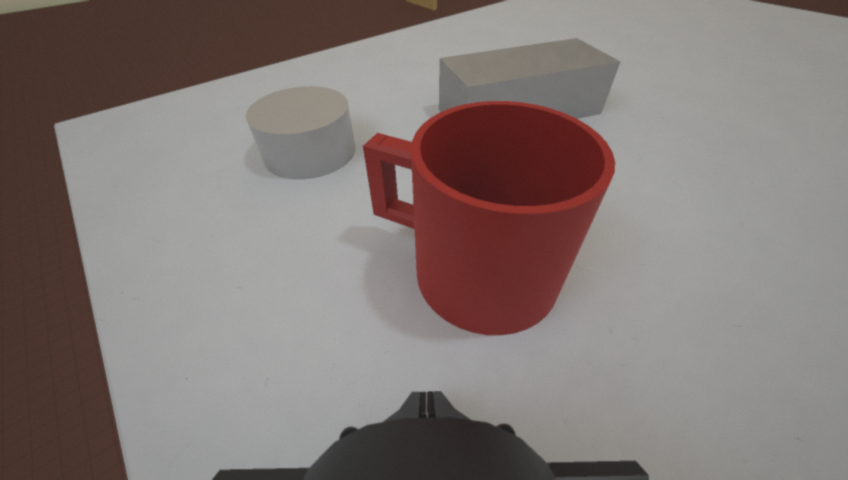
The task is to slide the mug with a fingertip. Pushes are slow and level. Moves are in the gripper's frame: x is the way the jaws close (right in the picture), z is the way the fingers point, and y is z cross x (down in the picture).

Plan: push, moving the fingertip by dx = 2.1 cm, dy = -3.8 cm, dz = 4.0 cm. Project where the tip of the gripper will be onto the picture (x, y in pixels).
(467, 282)

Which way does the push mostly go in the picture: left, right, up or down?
up

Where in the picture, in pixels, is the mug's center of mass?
(482, 225)

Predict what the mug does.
It slides along with almost no turn.

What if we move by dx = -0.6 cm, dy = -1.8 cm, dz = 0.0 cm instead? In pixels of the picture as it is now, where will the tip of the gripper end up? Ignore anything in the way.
(410, 358)
